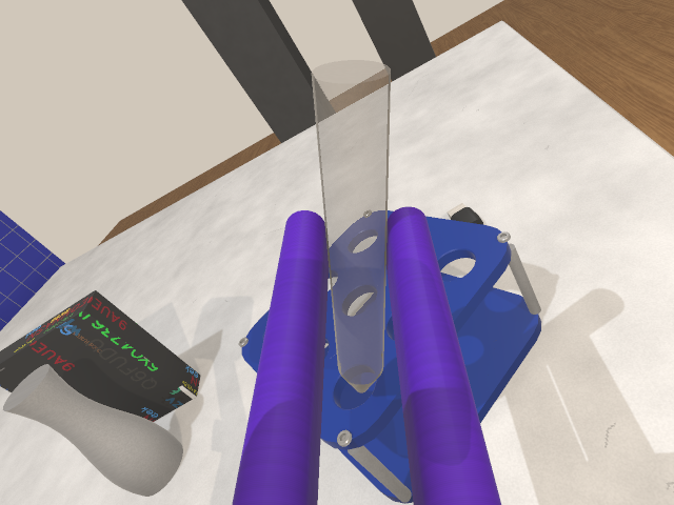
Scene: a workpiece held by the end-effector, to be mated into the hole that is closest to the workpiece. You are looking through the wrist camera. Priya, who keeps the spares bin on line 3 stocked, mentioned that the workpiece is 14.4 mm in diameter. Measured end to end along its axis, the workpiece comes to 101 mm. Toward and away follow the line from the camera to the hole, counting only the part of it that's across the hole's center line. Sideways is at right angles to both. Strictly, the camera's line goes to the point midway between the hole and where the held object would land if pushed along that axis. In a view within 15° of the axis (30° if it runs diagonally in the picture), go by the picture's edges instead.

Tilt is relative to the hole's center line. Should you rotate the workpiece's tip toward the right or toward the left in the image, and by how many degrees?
Toward the right, 21°

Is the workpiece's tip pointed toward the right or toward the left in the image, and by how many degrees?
Toward the left, 21°

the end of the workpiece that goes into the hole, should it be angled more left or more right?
right

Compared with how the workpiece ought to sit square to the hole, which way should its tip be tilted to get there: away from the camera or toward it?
Toward it

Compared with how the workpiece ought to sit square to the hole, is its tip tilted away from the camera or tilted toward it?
Away from the camera

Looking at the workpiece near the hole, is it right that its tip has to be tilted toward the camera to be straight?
Yes

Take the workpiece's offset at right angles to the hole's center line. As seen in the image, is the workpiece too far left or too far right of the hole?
Too far right

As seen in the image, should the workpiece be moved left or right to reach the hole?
Left

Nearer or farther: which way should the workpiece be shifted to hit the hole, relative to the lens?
Farther

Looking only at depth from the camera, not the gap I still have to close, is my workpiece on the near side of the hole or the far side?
It's on the near side.
